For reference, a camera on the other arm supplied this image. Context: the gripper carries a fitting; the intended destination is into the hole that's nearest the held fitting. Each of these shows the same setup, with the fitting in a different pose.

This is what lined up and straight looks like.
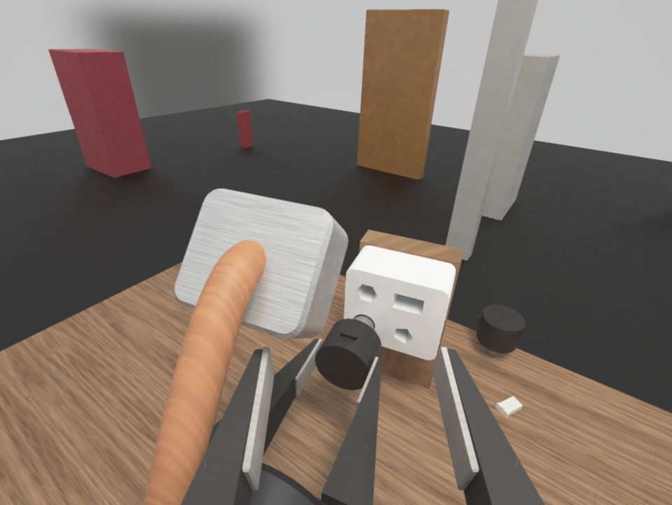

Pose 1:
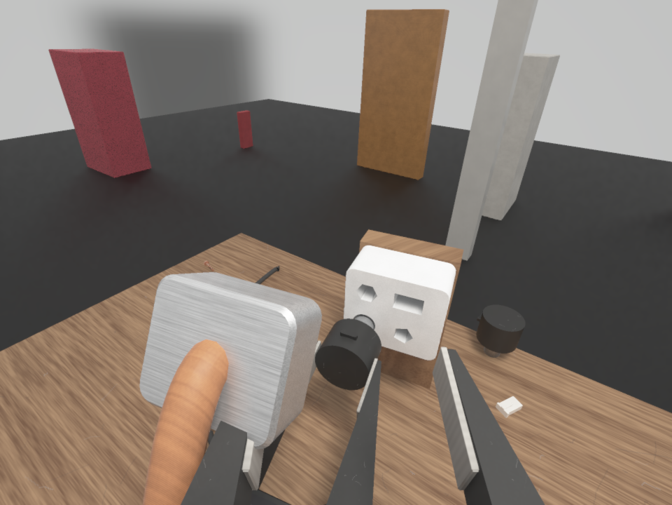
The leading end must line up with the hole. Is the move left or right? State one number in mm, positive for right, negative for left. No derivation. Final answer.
-0.1
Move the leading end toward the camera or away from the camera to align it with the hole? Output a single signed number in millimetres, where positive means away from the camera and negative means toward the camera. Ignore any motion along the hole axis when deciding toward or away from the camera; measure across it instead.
0.1
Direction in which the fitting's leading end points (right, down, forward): [0.38, -0.46, 0.80]

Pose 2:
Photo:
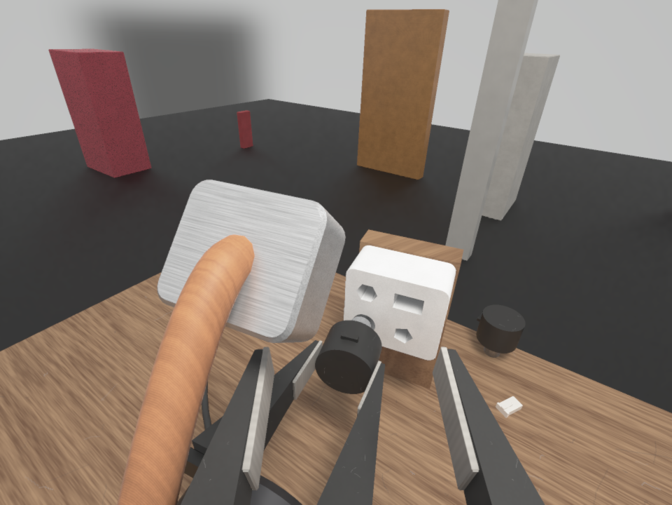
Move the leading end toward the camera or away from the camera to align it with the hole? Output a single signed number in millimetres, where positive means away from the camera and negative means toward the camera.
5.1
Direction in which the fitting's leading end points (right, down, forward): [0.29, -0.49, 0.82]

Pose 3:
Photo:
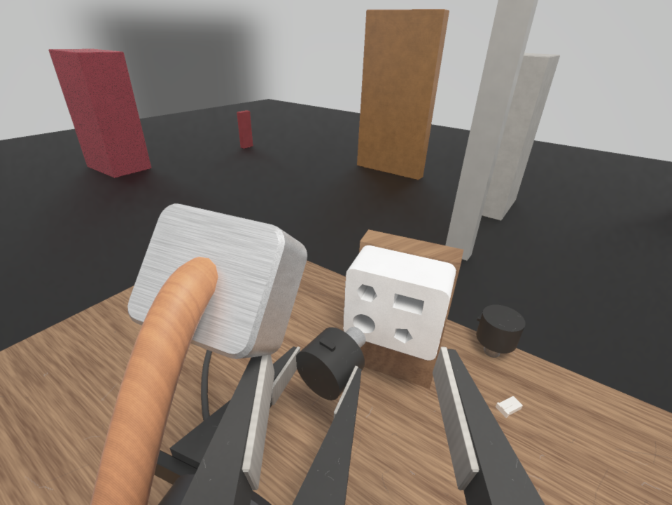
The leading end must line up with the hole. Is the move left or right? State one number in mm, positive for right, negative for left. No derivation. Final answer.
0.5
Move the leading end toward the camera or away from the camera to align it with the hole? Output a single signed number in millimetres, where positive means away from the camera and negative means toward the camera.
-3.3
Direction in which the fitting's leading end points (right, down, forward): [0.62, -0.42, 0.66]

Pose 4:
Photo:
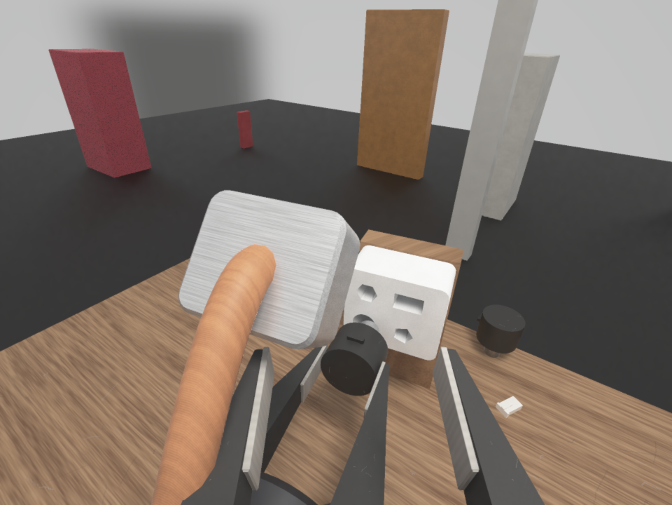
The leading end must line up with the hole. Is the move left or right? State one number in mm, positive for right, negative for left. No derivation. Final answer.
-5.5
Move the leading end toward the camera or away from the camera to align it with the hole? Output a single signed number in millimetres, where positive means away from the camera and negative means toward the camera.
1.9
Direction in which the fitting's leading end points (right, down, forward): [0.38, -0.44, 0.82]
